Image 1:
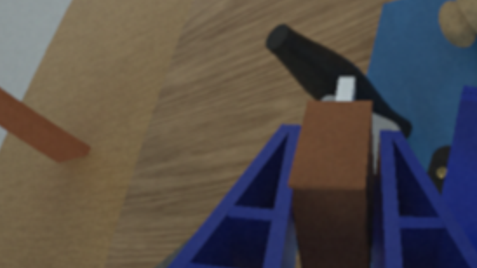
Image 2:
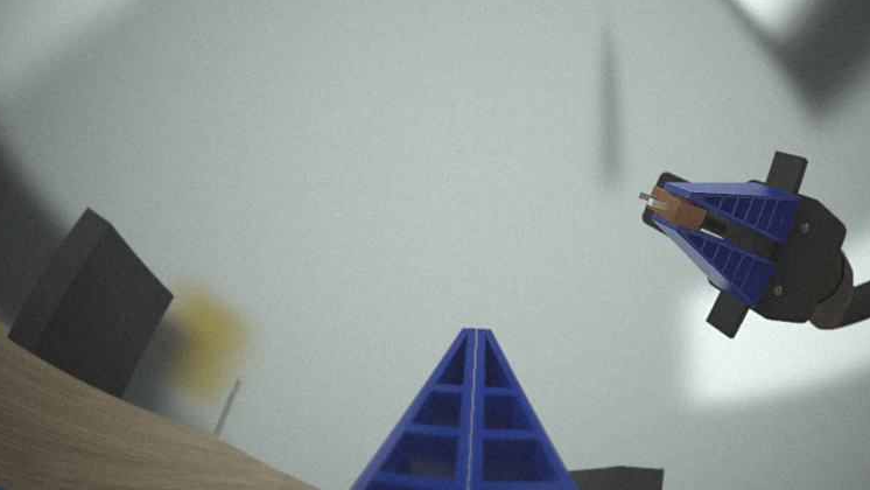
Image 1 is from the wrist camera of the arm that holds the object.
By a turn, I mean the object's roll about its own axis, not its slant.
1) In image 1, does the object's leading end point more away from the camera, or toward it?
away
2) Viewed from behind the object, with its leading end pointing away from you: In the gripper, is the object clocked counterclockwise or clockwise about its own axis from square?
counterclockwise
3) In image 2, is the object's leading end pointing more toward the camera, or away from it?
toward
